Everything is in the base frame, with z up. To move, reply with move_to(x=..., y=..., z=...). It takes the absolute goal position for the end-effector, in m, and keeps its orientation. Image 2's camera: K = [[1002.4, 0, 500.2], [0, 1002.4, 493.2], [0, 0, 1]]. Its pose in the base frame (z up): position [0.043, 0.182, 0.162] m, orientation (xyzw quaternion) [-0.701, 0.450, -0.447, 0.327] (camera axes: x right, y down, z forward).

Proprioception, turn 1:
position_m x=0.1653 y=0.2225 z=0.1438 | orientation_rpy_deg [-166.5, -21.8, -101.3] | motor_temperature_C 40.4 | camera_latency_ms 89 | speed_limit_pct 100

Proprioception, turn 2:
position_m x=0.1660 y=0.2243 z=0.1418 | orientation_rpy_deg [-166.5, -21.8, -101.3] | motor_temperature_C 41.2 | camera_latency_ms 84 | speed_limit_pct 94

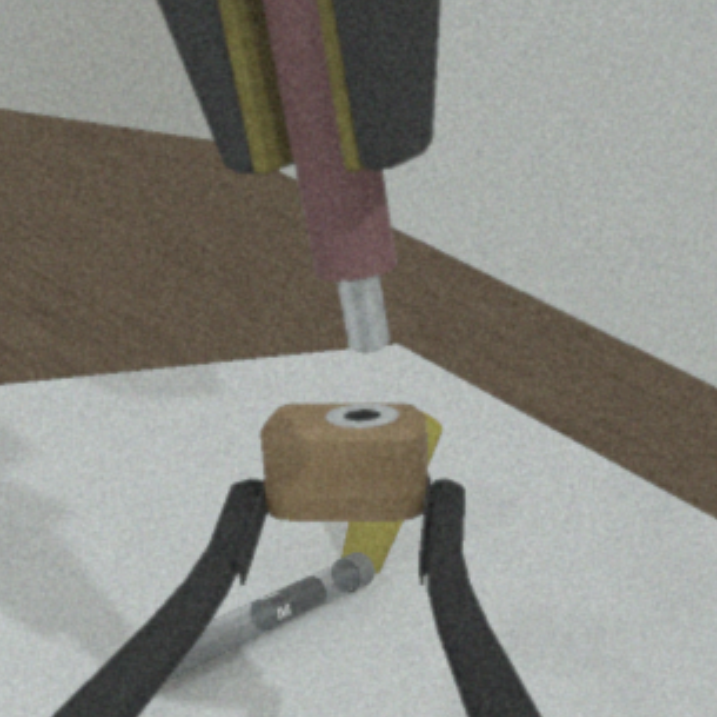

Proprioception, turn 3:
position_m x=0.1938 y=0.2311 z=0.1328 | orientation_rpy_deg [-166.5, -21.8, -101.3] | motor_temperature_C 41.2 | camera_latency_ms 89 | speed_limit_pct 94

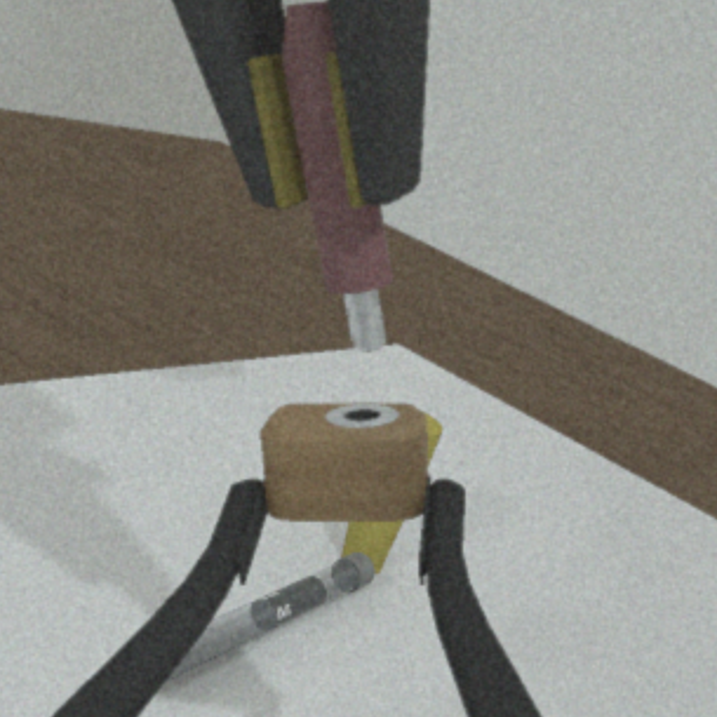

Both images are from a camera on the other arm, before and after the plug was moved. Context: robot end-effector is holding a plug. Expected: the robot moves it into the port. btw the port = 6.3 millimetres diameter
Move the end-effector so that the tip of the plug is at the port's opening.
move_to(x=0.1910, y=0.2284, z=0.1223)
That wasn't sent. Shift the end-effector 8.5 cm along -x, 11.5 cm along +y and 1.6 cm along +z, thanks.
move_to(x=0.1088, y=0.3461, z=0.1488)
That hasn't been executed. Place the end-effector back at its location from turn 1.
move_to(x=0.1653, y=0.2225, z=0.1438)
